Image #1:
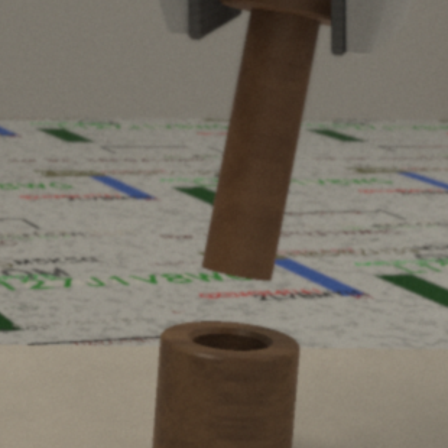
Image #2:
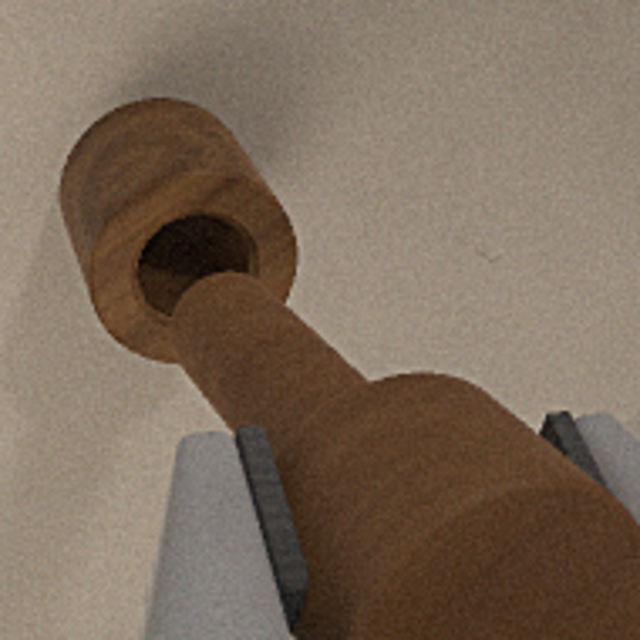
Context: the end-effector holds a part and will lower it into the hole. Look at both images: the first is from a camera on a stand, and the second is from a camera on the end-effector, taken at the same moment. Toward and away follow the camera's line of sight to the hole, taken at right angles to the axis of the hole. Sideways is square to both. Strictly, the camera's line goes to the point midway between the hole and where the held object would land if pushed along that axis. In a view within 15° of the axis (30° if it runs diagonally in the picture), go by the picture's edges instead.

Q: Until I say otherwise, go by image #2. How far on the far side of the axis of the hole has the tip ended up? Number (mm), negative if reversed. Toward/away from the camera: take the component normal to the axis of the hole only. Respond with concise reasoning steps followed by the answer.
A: Image #2: tip at (224, 327), hole at (195, 271)
Image #1: tip at (236, 273), hole at (230, 338)
Let g be the gap along the axis, d the offset away from image #2's camera, and s the offset to the right in image #2
s ≈ 0.1 mm
In image #2 it looks 6.0 mm out along the axis: 0.49 g + 0.87 d = 6.0
In image #1 it looks 10.0 mm out along the axis: 0.97 g - 0.26 d + 0.03 s = 10.0
Solving: g = 10.6 mm, d = 0.9 mm
Final answer: 0.9
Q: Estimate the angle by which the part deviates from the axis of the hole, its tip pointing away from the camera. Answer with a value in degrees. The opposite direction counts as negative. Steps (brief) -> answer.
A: If it were straight, the part would be seen about 32° from end-on
It's seen about 26° from end-on
Its rear end leans 32 - 26 = 6° towards the camera, so its tip points away from the camera
Final answer: 6
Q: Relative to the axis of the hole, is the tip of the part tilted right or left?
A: left
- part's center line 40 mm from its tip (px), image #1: (285, 17)
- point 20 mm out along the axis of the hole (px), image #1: (239, 212)
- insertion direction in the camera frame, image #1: [-0.07, 0.99, 0.11]
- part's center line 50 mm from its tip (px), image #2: (449, 574)
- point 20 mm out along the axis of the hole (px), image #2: (243, 370)
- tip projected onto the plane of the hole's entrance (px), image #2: (199, 277)
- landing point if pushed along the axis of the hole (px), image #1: (231, 340)
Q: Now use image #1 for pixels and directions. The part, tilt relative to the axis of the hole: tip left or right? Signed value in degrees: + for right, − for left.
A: -6
